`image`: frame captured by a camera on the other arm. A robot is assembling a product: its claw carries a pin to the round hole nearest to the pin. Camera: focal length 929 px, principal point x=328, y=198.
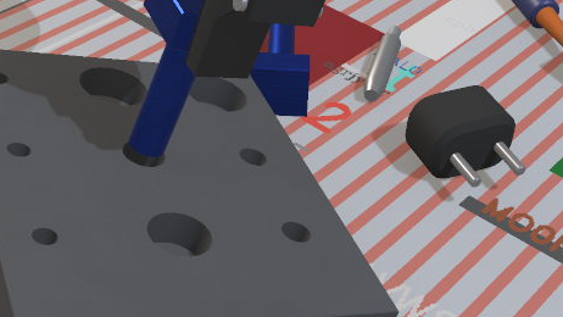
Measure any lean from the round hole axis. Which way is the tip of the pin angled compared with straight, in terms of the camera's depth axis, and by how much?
Toward the camera, 2°

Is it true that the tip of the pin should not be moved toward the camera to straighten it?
Yes

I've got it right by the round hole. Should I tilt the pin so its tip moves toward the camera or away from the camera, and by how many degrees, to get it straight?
Tip away from the camera, 2°

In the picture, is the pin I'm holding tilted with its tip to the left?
Yes

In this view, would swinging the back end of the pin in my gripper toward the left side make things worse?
No

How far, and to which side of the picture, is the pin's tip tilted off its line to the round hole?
5° to the left
